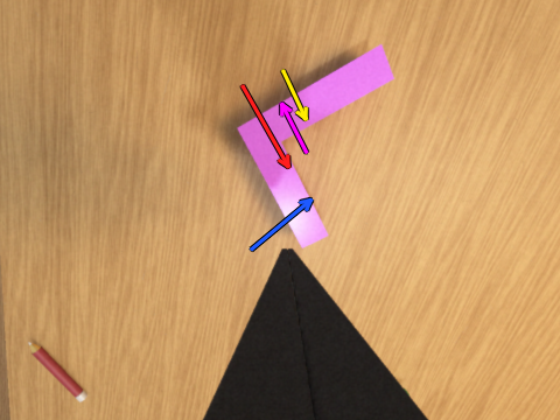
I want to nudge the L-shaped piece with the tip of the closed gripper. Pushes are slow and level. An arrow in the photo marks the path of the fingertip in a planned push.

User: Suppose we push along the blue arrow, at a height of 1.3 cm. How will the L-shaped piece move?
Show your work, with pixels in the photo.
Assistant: The push goes from [251, 249] to [310, 200].
In the photo, it goes mostly right.
The center of mass is at [301, 146].
The push's line passes below the center of mass.
Pushing right, below the center of mass, turns it counterclockwise.
Answer: It slides, and turns counterclockwise by about 20° (seen from above).
